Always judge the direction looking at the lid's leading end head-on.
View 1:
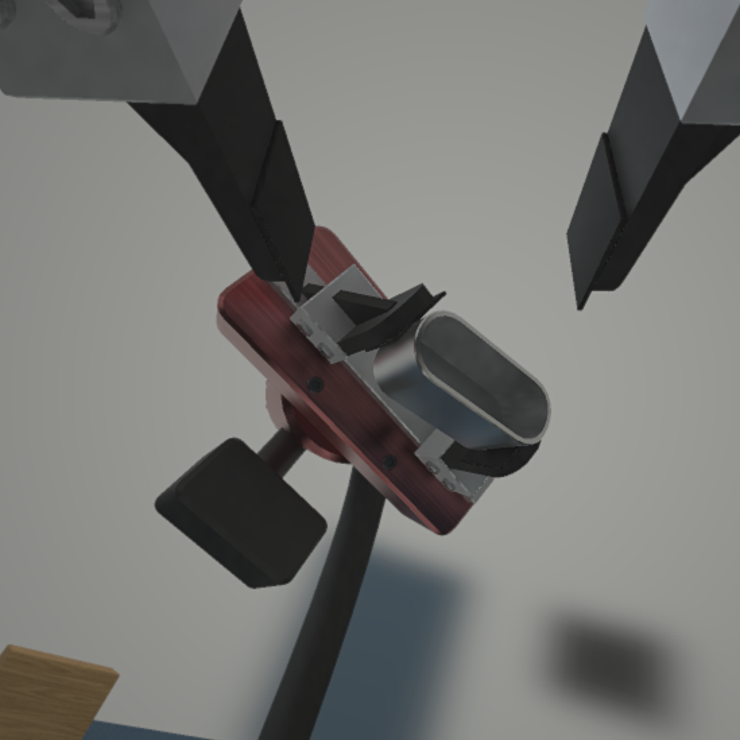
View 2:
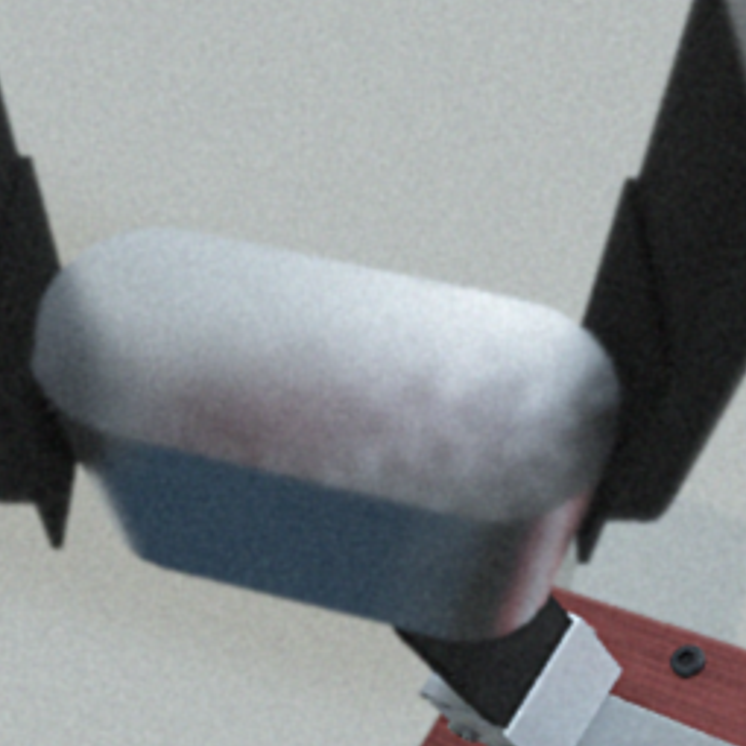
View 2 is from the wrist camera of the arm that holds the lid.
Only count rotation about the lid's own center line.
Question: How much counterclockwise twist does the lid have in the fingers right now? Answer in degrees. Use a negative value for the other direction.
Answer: 14.6
